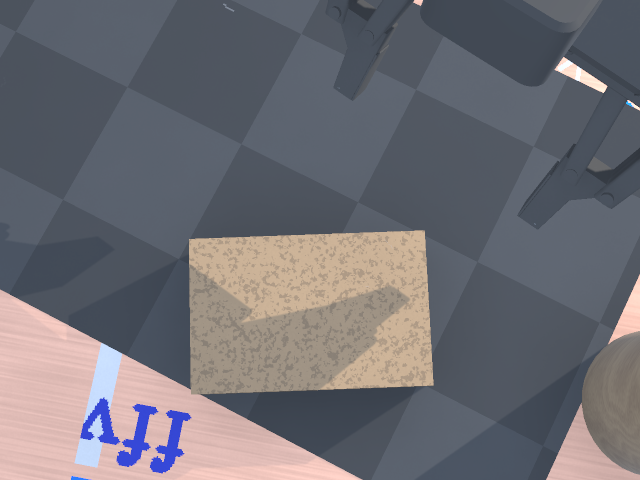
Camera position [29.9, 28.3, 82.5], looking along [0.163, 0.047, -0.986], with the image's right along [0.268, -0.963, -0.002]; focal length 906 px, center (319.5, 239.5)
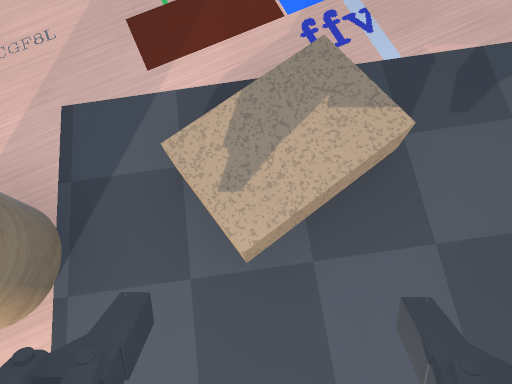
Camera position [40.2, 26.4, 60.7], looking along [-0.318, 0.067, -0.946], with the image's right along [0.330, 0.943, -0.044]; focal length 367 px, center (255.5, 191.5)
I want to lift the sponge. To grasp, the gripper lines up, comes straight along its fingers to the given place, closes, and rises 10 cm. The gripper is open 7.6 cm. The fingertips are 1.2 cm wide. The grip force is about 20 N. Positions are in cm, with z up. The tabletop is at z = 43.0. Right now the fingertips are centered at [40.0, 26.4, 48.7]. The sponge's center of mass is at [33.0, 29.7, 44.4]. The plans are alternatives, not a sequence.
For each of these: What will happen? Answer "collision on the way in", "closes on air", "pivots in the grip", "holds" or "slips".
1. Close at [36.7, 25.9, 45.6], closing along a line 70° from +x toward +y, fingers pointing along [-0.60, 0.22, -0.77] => slips
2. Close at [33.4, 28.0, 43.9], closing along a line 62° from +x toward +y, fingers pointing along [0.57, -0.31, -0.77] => collision on the way in
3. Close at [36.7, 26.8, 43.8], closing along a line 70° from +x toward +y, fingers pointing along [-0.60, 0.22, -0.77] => slips
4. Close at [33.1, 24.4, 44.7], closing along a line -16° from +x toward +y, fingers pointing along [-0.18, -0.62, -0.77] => slips
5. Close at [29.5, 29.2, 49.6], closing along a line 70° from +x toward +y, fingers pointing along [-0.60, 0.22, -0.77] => closes on air
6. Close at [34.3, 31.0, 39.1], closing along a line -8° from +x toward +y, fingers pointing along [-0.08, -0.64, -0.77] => collision on the way in
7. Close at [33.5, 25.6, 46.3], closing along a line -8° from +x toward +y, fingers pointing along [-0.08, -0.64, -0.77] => closes on air
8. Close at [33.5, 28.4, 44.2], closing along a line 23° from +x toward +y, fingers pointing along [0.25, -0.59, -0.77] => holds
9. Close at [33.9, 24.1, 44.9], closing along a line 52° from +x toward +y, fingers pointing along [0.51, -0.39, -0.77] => collision on the way in
